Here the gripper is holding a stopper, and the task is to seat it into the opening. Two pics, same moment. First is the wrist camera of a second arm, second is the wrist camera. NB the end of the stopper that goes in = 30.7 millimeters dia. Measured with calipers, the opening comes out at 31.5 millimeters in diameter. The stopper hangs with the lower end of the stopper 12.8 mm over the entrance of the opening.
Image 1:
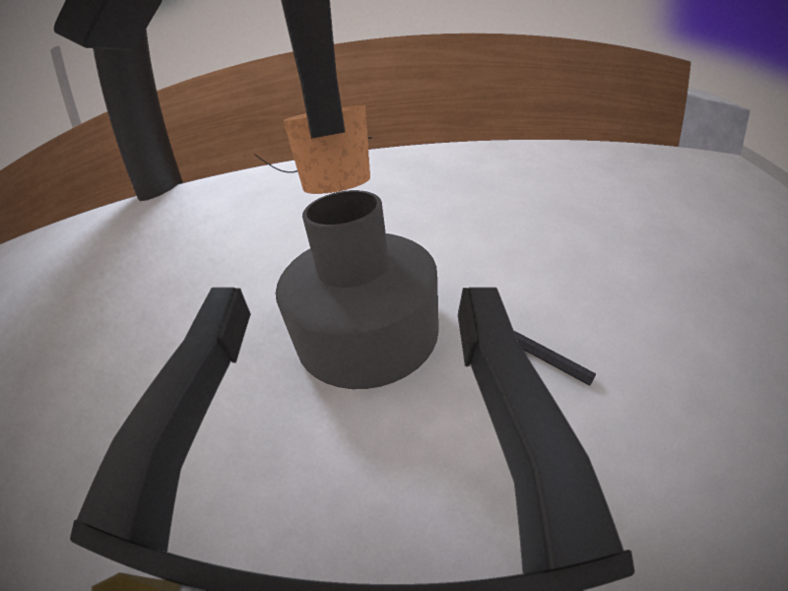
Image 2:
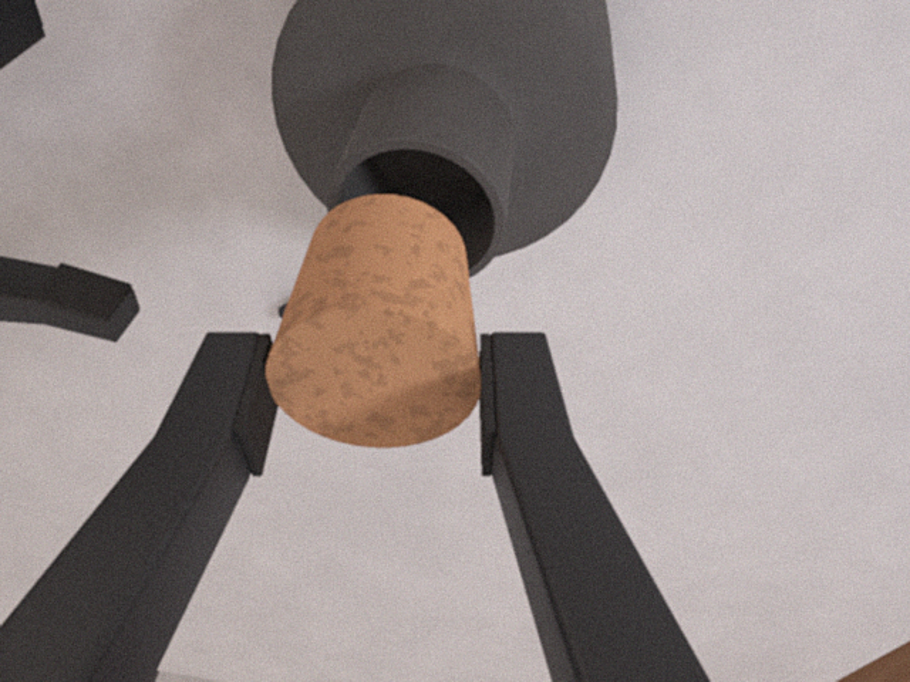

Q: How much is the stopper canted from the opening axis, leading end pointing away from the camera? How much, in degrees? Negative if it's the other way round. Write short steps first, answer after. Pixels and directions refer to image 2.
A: Leading end at (388, 260)
30 mm back along its center line: (374, 386)
If it were straight, that would be at (351, 385)
The difference has a component of 4.2 px nearer to the camera
At about 4.07 px/mm, that's 4.2 / 4.07 = 1.0 mm
Its rear end leans asin(1.0 / 30) = 2° that way, so its leading end points further from the camera
Answer: 2
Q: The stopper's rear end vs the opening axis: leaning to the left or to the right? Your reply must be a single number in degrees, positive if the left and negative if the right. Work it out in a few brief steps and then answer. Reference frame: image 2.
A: Leading end at (388, 260)
30 mm back along its center line: (374, 386)
If it were straight, that would be at (351, 385)
The difference has a component of 22.8 px to the right
At about 6.62 px/mm, that's 22.8 / 6.62 = 3.4 mm
Its rear end leans asin(3.4 / 30) = 7° that way, so its leading end points to the left
Answer: -7
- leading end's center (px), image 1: (336, 182)
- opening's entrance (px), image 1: (341, 206)
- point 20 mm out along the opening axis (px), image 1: (333, 164)
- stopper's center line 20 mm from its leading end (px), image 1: (328, 136)
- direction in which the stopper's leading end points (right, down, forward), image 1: [0.12, 0.84, 0.54]
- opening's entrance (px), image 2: (415, 221)
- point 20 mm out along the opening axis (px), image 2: (397, 288)
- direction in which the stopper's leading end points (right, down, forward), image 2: [0.00, -0.72, 0.69]
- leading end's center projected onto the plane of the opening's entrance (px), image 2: (400, 219)
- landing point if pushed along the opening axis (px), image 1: (341, 209)
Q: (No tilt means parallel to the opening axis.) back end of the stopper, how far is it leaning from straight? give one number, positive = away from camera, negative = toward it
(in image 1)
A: +7°
